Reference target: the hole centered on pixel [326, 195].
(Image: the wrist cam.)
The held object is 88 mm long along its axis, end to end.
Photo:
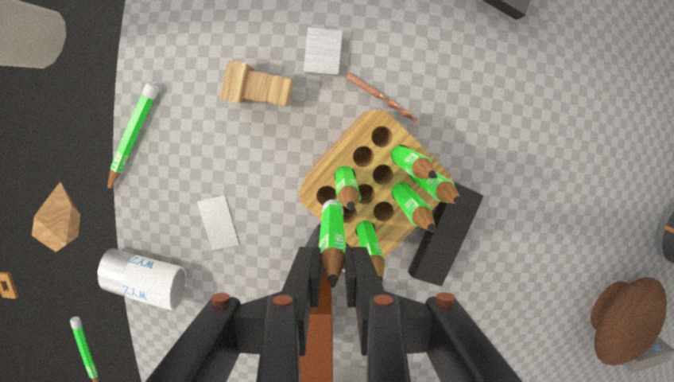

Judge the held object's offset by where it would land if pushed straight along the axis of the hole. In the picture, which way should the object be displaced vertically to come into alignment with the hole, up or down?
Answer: Up

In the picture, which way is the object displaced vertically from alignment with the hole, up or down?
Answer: Down

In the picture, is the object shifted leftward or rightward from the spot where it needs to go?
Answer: It's shifted rightward.

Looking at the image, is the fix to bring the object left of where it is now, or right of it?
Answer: The fix is to bring it left.
